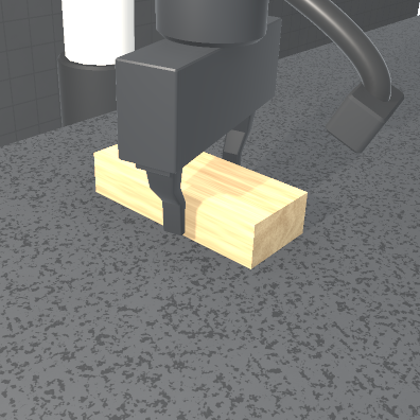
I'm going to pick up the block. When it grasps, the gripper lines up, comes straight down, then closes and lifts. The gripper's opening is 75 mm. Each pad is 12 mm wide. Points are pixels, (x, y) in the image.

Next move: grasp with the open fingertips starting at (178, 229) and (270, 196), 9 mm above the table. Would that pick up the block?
Yes.
